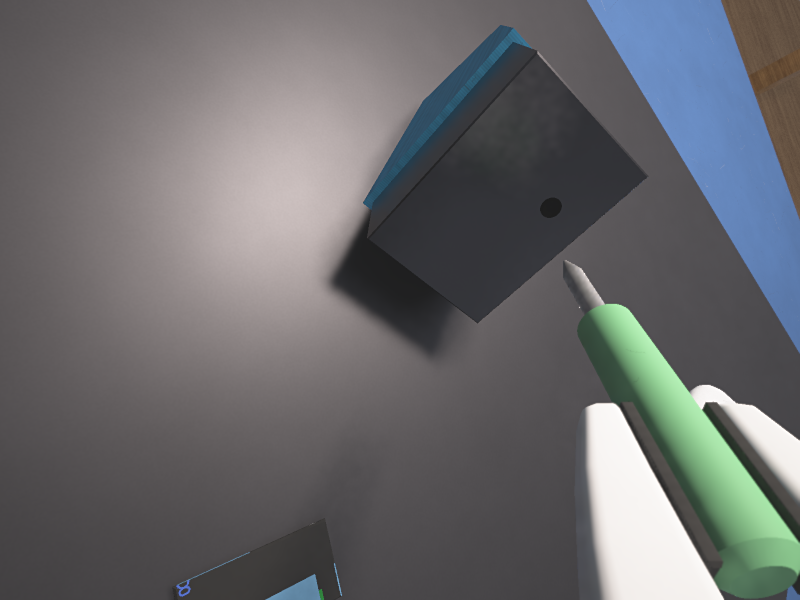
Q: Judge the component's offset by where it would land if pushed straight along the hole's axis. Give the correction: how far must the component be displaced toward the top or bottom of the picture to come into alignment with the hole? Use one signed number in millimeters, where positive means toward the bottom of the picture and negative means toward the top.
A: -2.6 mm

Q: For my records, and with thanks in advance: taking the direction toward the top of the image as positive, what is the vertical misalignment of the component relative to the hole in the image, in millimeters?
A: -2.6 mm

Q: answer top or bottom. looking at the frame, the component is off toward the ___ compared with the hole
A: bottom

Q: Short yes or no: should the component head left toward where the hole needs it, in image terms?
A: No

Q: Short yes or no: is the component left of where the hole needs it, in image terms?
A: Yes
